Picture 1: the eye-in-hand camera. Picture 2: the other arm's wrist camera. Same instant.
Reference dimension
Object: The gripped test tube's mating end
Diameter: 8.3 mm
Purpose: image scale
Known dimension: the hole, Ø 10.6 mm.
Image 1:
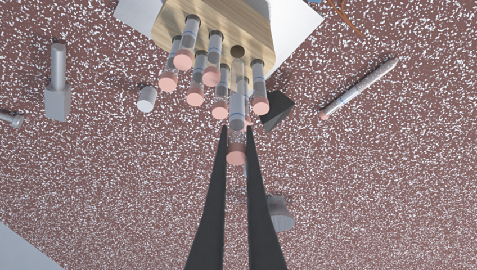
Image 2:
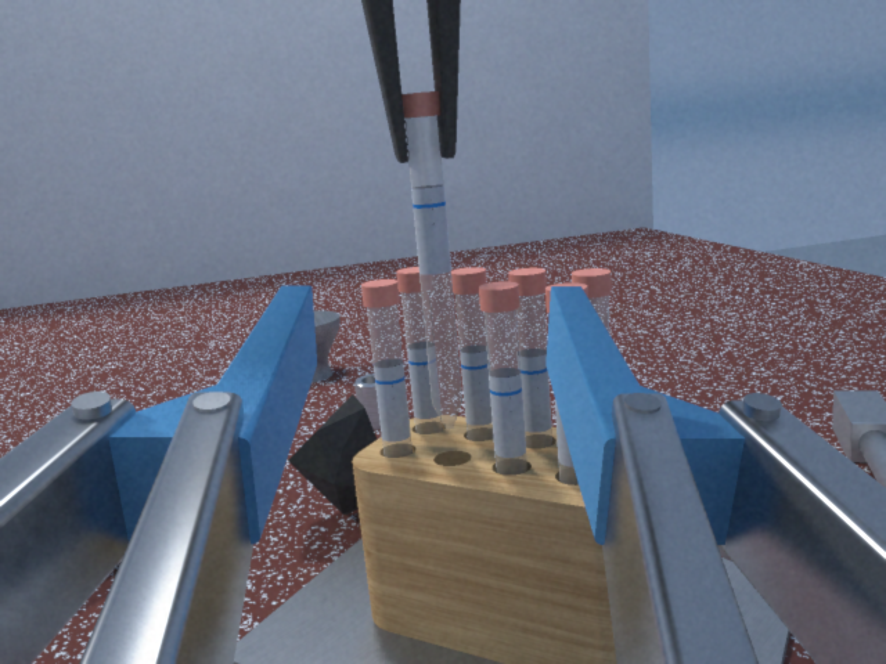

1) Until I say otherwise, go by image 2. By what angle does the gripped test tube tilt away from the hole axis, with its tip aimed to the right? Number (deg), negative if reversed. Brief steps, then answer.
Tip at [449, 427]
50 mm back along its center line: [433, 248]
If it were straight, that would be at [432, 248]
The difference has a component of 0.4 px to the right
At about 3.84 px/mm, that's 0.4 / 3.84 = 0.1 mm
Its back end leans asin(0.1 / 50) = 0° that way
=> 0
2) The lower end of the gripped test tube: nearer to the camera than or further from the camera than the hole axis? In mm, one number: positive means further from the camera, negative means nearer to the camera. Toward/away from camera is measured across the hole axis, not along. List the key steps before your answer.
Image 2: tip at [449, 427], hole at [452, 458]
Image 1: tip at [237, 59], hole at [237, 51]
Let g be the gap along the axis, d the offset away from image 2's camera, and s the offset to the right in image 2
s ≈ -0.1 mm
In image 2 it looks 8.4 mm out along the axis: 0.92 g + 0.4 d = 8.4
In image 1 it looks 5.0 mm out along the axis: 0.49 g + 0.87 d - 0.08 s = 5.0
Solving: g = 8.8 mm, d = 0.8 mm
=> 0.8
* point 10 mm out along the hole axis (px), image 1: [237, 59]
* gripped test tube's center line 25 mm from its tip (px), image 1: [237, 80]
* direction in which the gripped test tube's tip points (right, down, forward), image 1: [0.00, -0.70, 0.72]
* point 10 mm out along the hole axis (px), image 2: [449, 424]
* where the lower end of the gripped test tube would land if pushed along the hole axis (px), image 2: [452, 457]
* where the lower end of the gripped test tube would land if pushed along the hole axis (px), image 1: [237, 52]
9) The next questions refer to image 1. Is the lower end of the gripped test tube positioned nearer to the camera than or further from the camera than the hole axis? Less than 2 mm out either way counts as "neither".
neither
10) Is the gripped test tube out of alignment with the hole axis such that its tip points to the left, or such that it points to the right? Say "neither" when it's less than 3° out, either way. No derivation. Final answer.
neither
